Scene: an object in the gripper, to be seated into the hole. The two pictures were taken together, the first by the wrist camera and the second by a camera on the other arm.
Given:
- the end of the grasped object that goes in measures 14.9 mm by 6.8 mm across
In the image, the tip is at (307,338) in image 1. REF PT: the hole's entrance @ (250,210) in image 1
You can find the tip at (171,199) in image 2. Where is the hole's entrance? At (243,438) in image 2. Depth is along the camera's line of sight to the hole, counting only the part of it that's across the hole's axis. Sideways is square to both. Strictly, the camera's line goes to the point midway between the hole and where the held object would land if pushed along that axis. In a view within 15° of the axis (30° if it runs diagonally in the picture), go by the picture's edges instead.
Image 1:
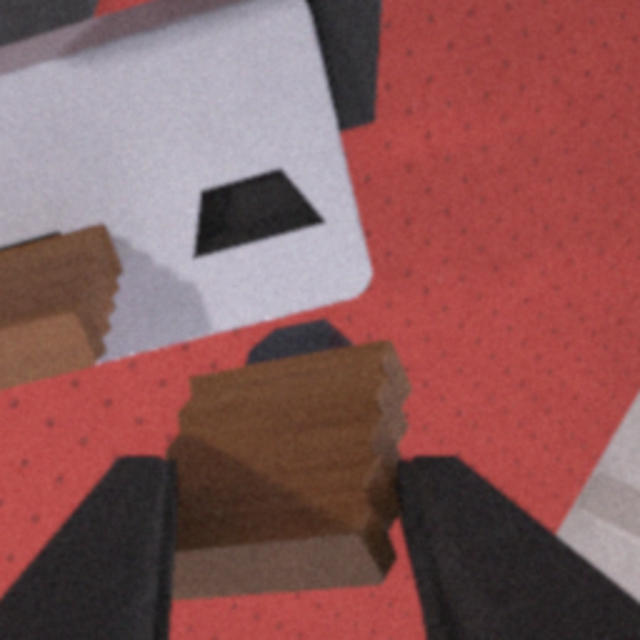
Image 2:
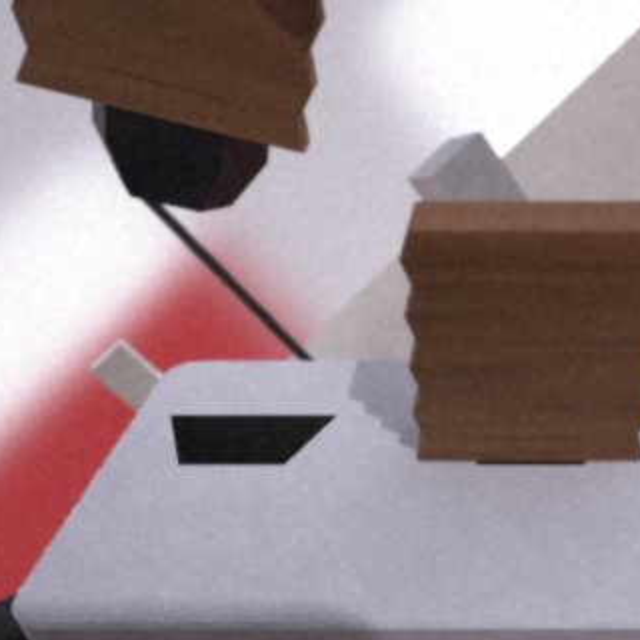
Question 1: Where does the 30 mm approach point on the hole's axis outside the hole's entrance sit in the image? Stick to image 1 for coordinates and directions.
(258,331)
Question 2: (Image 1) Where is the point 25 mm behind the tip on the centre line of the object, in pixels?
(266,527)
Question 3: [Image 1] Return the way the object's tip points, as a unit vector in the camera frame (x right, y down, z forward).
[0.21, -0.67, 0.71]
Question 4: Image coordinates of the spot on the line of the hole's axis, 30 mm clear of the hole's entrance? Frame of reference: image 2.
(155,113)
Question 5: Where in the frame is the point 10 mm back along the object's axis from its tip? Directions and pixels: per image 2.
(176,76)
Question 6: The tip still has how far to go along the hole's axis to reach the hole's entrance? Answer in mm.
21 mm
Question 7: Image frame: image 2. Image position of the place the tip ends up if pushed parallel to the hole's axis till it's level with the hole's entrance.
(226,399)
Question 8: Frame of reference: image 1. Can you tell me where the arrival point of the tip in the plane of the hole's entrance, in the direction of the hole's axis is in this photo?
(293,254)
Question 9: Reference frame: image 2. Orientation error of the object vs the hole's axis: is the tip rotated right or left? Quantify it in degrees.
left, 17°
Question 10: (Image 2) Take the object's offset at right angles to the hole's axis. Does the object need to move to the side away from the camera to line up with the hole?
No
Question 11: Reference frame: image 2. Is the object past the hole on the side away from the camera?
Yes
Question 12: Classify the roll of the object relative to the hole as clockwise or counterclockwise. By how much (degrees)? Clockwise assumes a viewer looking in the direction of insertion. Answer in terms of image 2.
counterclockwise, 7°
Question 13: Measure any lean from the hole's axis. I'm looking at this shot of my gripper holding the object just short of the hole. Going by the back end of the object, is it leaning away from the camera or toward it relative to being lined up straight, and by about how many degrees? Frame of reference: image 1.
Away from the camera, 11°
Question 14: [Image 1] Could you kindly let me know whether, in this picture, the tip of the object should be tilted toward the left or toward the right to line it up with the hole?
The tip should be tilted toward the left.
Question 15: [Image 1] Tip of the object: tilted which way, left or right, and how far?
13° to the right
